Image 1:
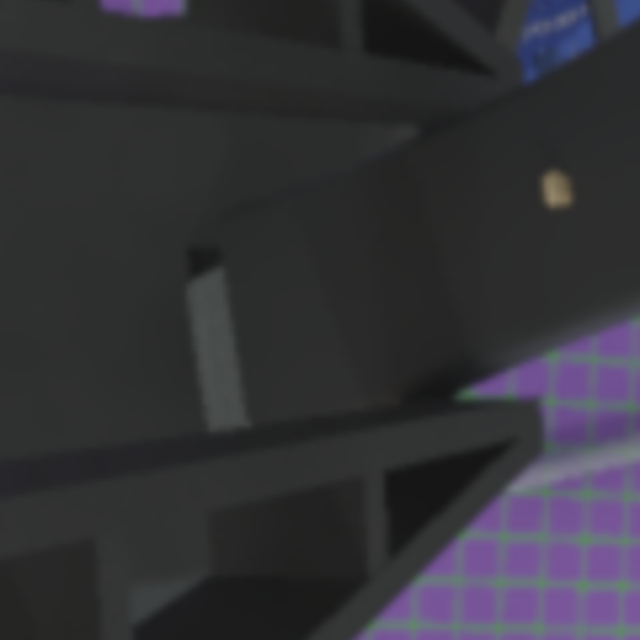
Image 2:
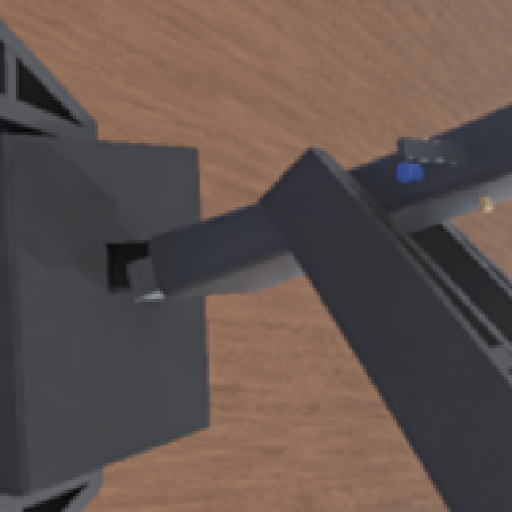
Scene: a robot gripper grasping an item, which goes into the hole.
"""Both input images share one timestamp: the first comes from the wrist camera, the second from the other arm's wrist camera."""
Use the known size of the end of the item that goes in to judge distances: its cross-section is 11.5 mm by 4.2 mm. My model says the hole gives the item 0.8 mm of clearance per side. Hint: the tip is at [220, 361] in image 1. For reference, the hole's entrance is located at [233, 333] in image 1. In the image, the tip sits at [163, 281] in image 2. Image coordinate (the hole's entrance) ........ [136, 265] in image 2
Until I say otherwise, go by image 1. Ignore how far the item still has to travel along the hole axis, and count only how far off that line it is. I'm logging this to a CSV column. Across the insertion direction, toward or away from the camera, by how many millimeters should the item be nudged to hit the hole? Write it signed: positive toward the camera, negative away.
-2
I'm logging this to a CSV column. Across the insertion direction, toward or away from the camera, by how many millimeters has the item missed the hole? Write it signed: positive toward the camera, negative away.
2
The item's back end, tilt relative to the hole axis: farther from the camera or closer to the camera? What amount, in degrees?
Farther, 13°
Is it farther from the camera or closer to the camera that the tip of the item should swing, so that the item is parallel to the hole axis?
Farther
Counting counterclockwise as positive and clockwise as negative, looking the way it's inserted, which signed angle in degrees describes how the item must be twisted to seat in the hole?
3°
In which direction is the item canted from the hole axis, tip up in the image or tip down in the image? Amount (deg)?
Down, 15°
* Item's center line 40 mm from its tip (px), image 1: [570, 204]
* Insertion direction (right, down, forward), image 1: [-0.42, 0.06, 0.90]
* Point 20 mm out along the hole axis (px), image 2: [293, 261]
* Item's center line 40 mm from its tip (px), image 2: [450, 177]
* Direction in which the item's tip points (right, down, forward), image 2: [-0.65, 0.26, 0.72]
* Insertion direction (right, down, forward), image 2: [-0.83, 0.02, 0.55]
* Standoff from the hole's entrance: 2 mm
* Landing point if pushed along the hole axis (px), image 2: [145, 281]
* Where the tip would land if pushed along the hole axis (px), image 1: [210, 360]
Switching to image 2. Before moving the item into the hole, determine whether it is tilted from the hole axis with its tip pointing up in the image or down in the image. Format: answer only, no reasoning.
Down
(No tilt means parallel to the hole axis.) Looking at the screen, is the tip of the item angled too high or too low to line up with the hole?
Too low
